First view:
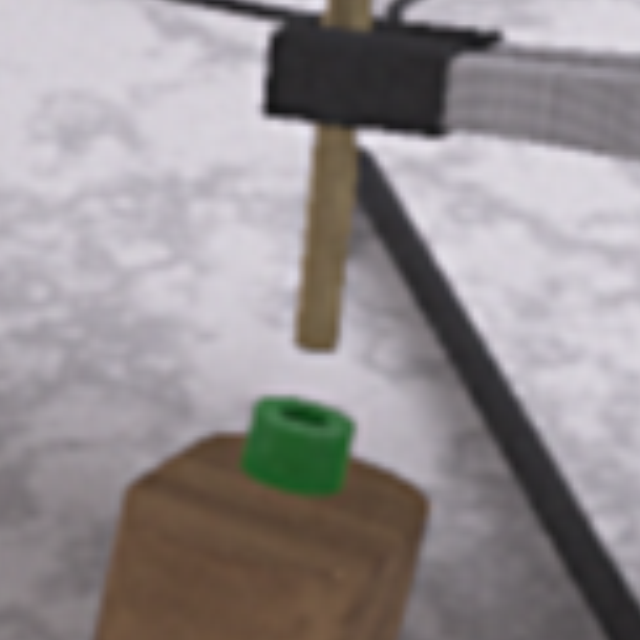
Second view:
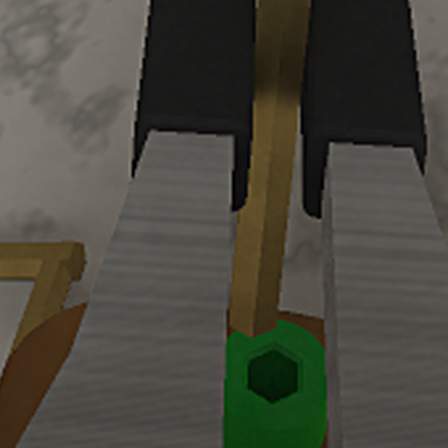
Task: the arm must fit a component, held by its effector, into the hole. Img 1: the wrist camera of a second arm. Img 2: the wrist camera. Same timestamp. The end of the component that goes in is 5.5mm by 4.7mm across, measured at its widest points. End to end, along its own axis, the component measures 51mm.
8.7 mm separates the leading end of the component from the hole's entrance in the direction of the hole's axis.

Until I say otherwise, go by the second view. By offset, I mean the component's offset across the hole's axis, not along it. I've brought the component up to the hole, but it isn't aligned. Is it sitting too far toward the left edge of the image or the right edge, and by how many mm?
The left edge, 2.5 mm
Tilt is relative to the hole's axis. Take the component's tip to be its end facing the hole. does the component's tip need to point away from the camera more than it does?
yes
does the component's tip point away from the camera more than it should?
no
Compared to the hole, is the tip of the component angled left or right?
Left.
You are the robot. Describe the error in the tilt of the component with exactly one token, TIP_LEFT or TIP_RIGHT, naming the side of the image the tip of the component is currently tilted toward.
TIP_LEFT
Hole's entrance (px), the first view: (305, 415)
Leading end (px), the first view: (314, 349)
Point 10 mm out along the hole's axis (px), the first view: (324, 334)
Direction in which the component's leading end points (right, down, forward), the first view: [-0.06, 0.97, 0.24]
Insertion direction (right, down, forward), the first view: [-0.18, 0.93, 0.32]
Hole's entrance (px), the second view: (273, 372)
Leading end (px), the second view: (252, 318)
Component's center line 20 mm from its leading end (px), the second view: (267, 160)
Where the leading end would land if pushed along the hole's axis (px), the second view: (249, 371)
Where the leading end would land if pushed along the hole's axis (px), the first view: (298, 420)
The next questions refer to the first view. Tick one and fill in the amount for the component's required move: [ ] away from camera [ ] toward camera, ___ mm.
Away from camera, 2.4 mm
